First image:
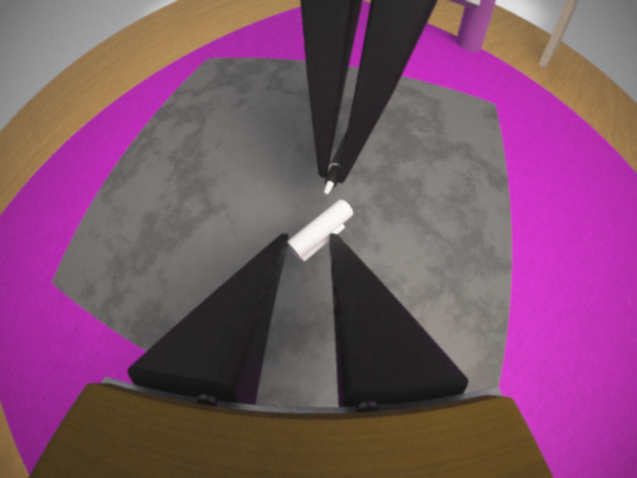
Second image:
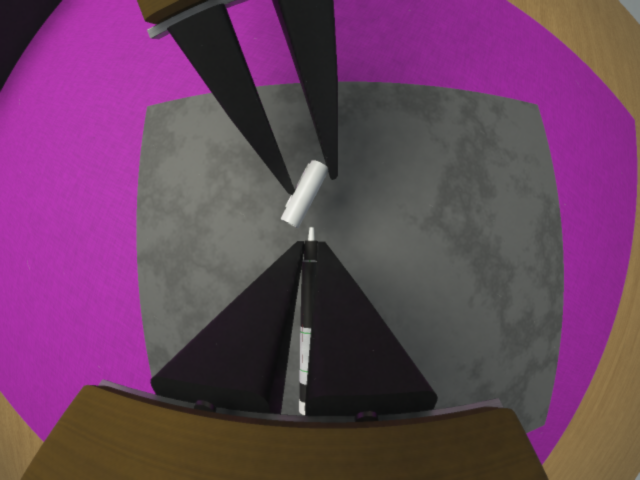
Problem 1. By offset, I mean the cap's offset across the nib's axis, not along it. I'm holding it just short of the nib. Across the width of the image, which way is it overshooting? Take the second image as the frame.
To the left.
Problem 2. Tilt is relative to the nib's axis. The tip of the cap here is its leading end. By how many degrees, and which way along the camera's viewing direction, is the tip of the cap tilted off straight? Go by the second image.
4° away from the camera
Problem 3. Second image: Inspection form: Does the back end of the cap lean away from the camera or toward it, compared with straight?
The back end leans 4° toward the camera.
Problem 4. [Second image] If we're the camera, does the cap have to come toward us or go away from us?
toward us
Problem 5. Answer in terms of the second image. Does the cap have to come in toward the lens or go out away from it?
in
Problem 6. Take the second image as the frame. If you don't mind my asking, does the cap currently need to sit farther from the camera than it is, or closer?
closer
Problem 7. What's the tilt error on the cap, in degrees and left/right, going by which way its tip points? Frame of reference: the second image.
25° left
